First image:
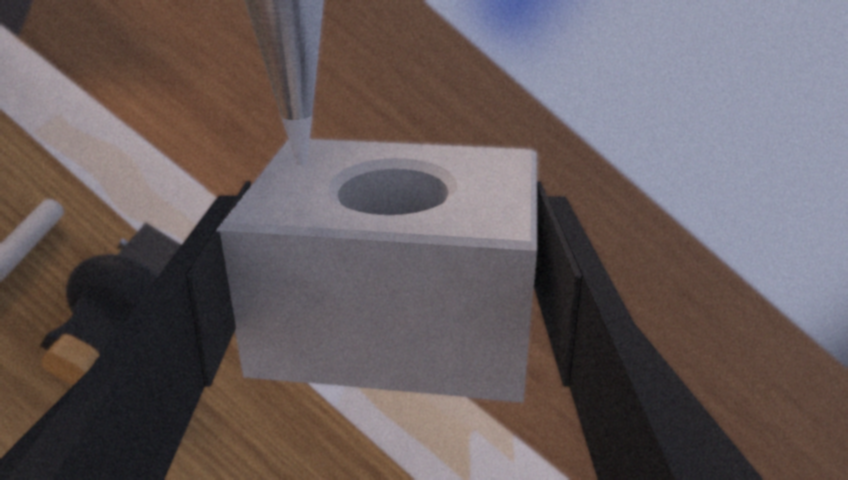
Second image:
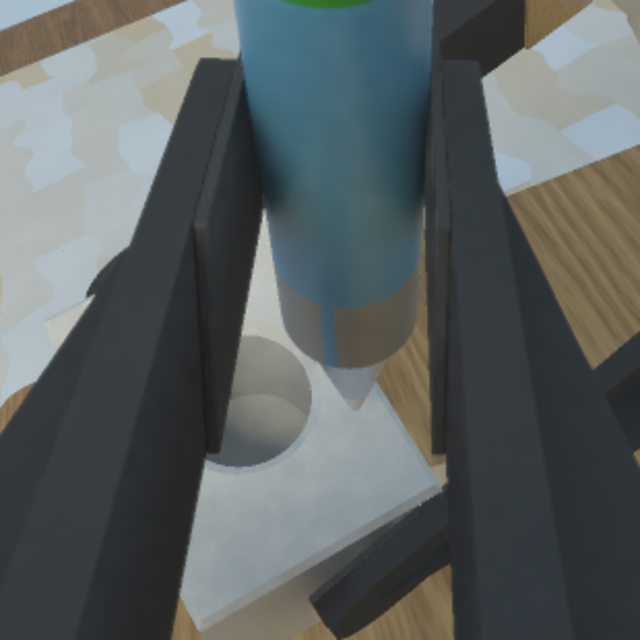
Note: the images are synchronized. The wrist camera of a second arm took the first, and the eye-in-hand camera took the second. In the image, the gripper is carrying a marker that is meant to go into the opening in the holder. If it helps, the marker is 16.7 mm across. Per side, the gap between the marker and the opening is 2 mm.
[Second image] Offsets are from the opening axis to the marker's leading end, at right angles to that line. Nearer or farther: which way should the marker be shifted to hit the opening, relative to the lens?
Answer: Farther

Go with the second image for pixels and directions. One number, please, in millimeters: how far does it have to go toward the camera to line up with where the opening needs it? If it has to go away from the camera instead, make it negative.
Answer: -7.8 mm

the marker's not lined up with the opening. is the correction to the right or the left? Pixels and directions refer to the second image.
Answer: to the left
